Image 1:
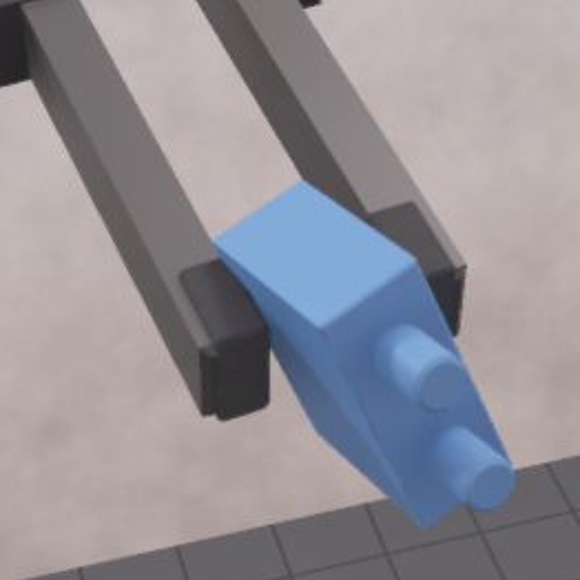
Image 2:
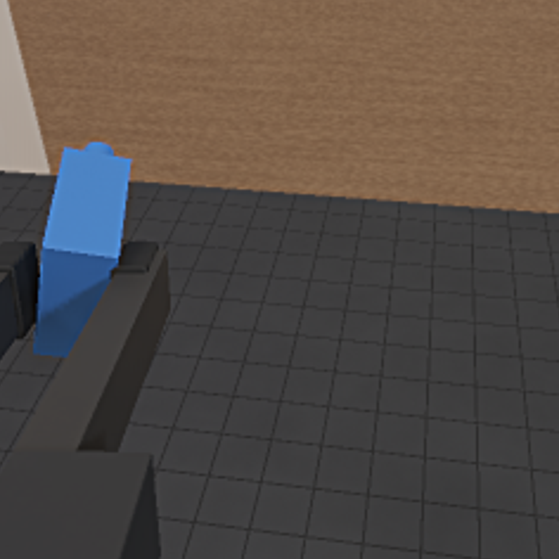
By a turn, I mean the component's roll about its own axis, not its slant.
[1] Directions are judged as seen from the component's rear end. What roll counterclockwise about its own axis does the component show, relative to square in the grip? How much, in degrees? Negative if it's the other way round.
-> -17
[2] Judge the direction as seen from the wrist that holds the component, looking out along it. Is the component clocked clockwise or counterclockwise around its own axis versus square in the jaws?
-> clockwise
